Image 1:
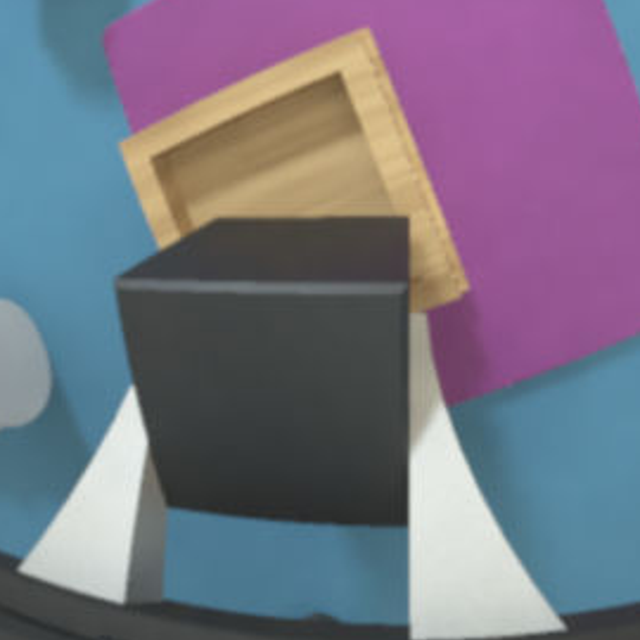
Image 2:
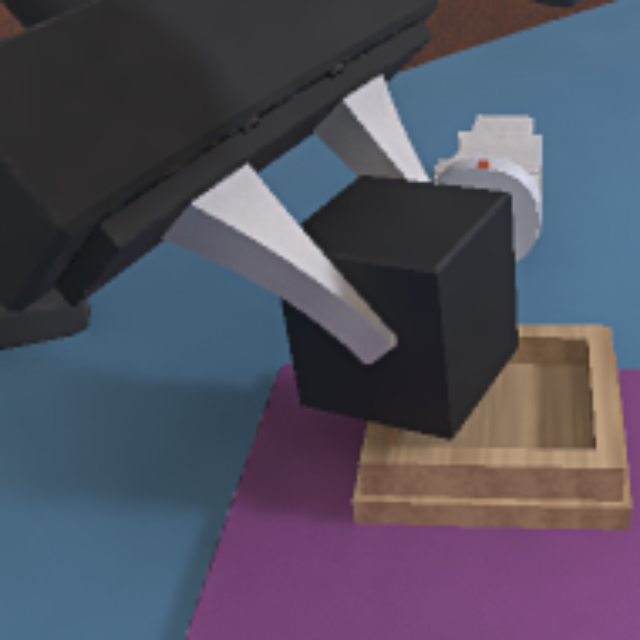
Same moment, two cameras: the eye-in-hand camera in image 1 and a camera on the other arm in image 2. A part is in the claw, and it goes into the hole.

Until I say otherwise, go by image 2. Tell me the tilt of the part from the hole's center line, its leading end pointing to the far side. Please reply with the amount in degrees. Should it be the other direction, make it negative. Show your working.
Leading end at (412, 378)
30 mm back along its center line: (399, 265)
If it were straight, that would be at (405, 265)
The difference has a component of 0.4 px to the far side
At about 2.19 px/mm, that's 0.4 / 2.19 = 0.2 mm
Its tail end leans asin(0.2 / 30) = 0° that way
Answer: 0
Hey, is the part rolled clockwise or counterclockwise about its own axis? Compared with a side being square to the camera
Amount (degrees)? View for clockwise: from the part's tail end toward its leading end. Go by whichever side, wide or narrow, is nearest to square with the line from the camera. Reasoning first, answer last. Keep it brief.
Across its leading end, its midline runs from (345, 364) to (483, 393)
Square to the camera, that would run from (335, 387) to (489, 370)
So it's rolled about 30° clockwise
Answer: clockwise, 30°
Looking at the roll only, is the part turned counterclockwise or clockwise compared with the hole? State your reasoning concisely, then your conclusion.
Across its leading end, its midline runs from (345, 364) to (483, 393)
Matched to the hole, that would run from (336, 380) to (490, 377)
So it's rolled about 21° clockwise
Answer: clockwise
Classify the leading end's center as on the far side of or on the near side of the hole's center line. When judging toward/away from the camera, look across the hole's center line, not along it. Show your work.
Image 2: leading end at (412, 378), hole at (496, 388)
Image 1: leading end at (315, 308), hole at (279, 217)
Let g be the gap along the axis, d the offset away from image 2's camera, and s the offset to the right in image 2
s ≈ -19.5 mm
In image 2 it looks 2.2 mm out along the axis: 0.82 g + 0.58 d + 0.03 s = 2.2
In image 1 it looks 3.5 mm out along the axis: 0.3 g + 0.95 d - 0.08 s = 3.5
Solving: g = 2.5 mm, d = 1.2 mm
Answer: far side
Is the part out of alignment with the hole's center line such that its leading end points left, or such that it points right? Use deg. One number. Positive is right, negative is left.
2
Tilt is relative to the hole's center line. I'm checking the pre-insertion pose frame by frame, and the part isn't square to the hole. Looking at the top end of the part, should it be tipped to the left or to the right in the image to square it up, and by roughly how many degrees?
To the right, about 2°
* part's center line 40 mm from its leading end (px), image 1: (266, 414)
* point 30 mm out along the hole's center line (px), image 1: (227, 250)
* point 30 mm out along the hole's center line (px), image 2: (495, 275)
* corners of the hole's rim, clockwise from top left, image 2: (410, 335), (588, 338), (596, 450), (390, 445)
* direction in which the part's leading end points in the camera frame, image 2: [0.09, 0.81, 0.58]
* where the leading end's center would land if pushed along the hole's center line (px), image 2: (412, 387)
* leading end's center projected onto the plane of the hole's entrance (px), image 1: (318, 304)
